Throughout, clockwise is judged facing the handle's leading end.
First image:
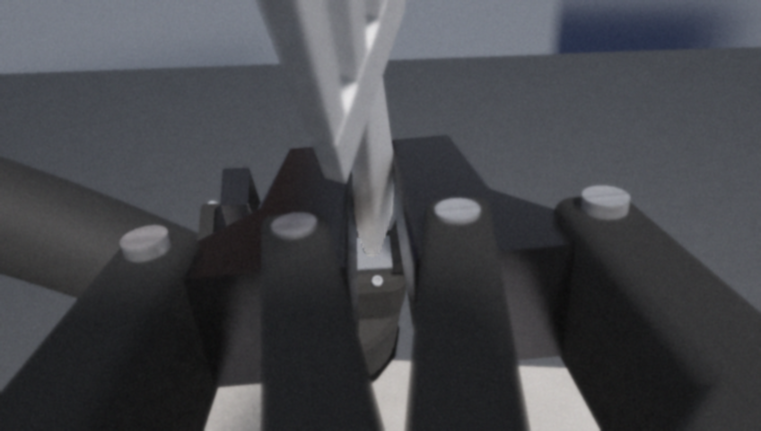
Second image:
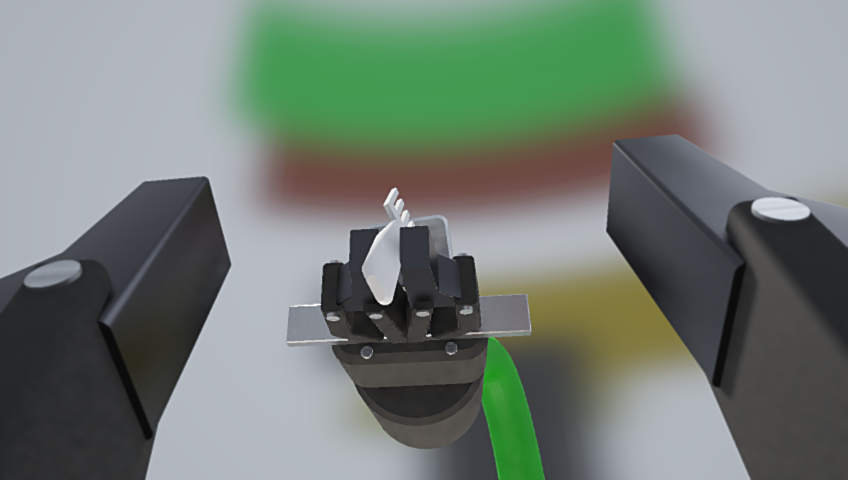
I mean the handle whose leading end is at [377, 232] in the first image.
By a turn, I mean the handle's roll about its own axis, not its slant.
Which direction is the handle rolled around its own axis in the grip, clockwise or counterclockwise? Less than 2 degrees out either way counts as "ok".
Counterclockwise

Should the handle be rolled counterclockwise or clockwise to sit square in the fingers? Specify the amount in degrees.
Clockwise, 23 degrees
